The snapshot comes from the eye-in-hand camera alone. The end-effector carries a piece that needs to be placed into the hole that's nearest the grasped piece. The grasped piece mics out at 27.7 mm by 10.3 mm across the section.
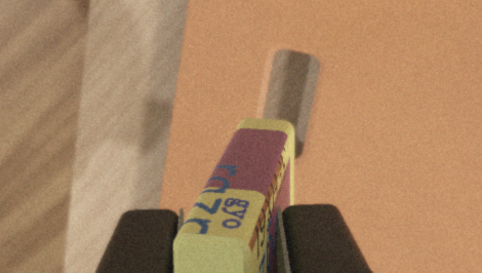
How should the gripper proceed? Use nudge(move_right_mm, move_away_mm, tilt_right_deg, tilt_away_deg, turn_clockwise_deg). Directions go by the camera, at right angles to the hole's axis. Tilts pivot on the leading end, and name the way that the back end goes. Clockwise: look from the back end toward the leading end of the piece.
nudge(-2.5, 4.6, 0, 1, 10)
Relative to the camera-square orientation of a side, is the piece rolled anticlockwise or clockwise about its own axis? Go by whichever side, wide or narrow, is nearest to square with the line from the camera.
anticlockwise
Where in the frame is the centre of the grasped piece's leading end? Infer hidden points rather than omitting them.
(267, 186)
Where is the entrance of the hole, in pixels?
(287, 106)
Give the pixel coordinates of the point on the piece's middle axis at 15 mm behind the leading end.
(251, 227)
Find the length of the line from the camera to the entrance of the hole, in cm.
18.2 cm
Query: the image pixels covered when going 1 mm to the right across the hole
3.9
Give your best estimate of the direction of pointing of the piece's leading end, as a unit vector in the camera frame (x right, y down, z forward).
[0.21, -0.24, 0.95]
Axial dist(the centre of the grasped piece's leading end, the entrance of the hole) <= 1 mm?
no
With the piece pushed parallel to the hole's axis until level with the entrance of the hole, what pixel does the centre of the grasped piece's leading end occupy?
(302, 95)
